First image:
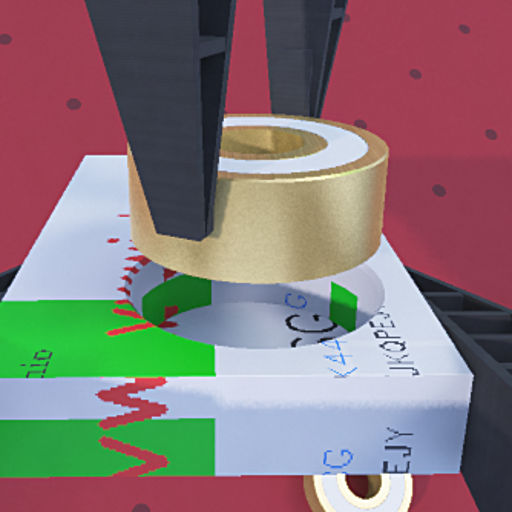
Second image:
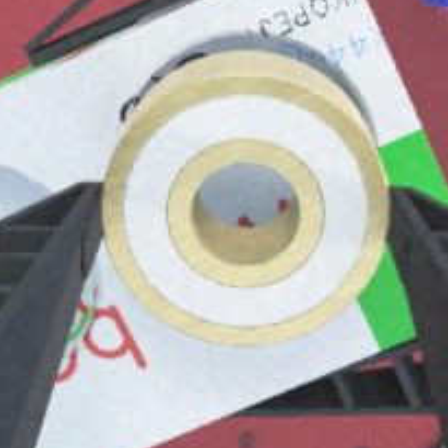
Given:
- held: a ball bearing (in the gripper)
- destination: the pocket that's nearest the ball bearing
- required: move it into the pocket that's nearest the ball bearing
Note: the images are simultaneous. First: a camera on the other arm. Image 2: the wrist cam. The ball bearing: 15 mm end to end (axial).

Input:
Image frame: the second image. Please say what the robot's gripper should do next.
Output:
It's lined up and straight, so guide it straight in.
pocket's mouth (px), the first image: [253, 281]
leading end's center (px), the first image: [254, 228]
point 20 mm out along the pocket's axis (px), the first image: [255, 167]
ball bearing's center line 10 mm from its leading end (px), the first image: [255, 170]
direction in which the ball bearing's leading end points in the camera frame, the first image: [0.00, 0.94, 0.33]
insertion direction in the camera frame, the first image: [0.00, 0.94, 0.33]
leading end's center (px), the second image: [246, 180]
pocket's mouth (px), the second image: [246, 161]
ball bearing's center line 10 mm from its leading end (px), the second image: [245, 202]
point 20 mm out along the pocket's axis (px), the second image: [245, 204]
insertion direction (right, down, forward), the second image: [0.00, -0.25, 0.97]
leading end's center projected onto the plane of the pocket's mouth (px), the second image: [246, 161]
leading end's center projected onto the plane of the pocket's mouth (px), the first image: [253, 281]
